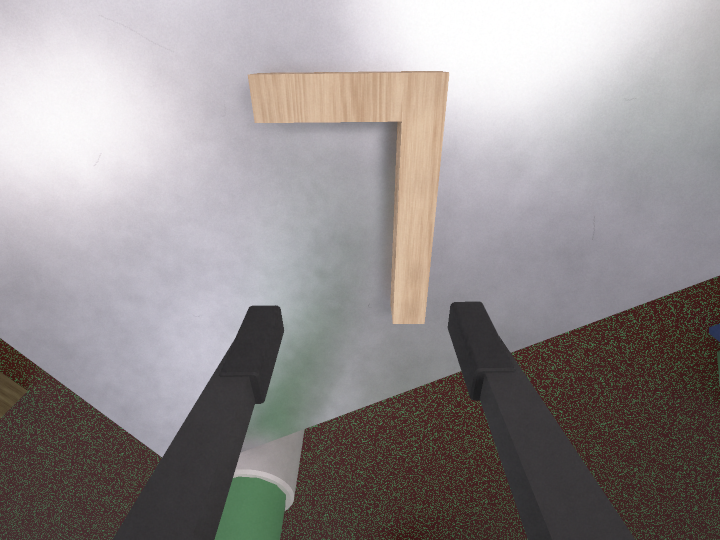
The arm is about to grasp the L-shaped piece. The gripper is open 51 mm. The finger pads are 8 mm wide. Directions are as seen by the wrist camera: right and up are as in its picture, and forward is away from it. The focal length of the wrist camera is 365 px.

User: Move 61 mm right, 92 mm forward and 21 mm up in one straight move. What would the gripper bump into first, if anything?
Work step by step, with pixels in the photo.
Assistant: Path of the gripper's tip: [365, 317] to [472, 257]
Height above the table: 137 mm to 47 mm
Nothing is in the way.
Answer: Nothing

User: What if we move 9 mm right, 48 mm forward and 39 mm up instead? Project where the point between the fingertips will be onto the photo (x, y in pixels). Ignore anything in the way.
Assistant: [385, 213]

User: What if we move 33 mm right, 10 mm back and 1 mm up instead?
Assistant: [483, 317]

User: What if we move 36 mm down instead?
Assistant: [365, 433]

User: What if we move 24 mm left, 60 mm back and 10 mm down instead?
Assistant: [205, 440]
